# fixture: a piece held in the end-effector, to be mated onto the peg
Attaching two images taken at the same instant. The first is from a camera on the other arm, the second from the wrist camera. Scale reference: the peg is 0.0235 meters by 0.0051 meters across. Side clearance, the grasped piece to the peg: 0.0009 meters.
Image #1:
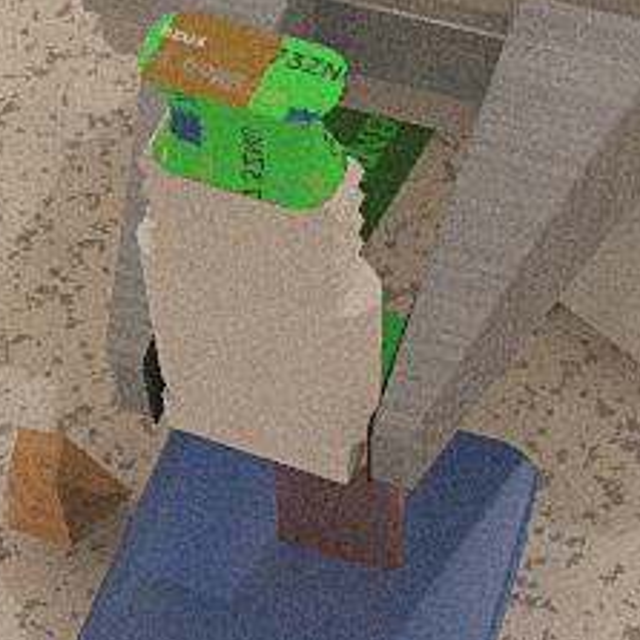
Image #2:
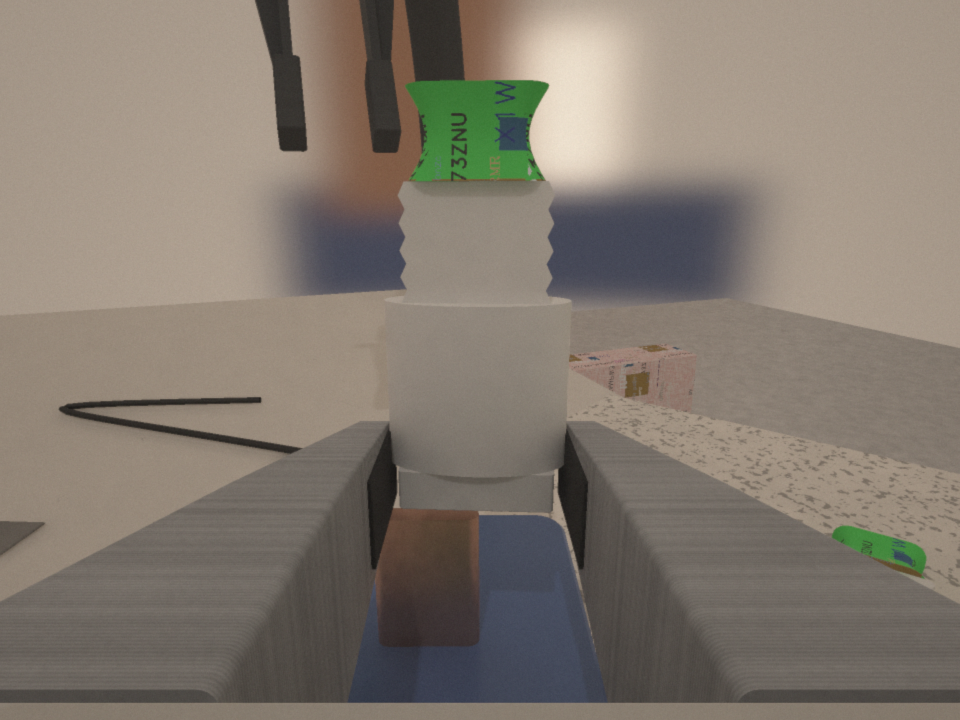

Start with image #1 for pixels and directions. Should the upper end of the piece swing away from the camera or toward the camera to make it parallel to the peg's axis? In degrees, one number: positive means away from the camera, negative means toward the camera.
1
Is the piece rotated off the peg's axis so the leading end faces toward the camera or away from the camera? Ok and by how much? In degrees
1° away
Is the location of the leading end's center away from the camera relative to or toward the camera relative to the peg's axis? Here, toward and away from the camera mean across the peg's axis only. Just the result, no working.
away
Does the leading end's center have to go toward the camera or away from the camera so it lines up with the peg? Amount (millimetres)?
3 mm toward
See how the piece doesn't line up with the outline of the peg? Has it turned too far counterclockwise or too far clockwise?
clockwise
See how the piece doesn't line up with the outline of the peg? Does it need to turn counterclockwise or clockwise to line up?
counterclockwise
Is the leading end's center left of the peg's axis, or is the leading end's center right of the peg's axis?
left
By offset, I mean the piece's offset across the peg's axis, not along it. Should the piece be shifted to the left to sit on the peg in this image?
No
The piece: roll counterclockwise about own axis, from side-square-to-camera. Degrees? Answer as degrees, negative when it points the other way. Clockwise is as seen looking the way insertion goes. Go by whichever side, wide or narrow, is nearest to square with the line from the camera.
-26
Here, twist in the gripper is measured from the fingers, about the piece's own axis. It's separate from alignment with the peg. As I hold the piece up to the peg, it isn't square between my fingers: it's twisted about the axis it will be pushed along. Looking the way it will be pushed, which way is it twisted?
Clockwise
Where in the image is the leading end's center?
(271, 422)
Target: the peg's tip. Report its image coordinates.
(339, 448)
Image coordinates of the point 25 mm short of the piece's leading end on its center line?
(263, 333)
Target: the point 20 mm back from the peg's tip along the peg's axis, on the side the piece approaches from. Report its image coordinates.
(339, 379)
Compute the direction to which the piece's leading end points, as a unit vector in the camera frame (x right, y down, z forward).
[-0.01, 0.53, 0.85]
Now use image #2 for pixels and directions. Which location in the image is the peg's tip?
(424, 513)
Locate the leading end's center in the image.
(477, 495)
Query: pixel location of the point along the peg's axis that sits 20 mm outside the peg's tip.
(421, 428)
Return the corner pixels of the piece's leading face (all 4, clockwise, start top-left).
(409, 479), (548, 483), (553, 513), (398, 509)
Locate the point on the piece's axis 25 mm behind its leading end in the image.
(477, 385)
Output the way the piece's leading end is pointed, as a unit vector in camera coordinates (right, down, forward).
[0.00, 0.97, 0.26]
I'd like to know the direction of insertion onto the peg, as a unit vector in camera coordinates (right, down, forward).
[0.01, 0.96, 0.28]
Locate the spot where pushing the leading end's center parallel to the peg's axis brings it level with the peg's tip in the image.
(477, 511)
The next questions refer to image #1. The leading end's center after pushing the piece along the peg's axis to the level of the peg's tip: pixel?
(271, 434)
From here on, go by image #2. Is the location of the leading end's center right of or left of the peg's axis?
right
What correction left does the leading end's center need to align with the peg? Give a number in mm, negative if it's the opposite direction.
11
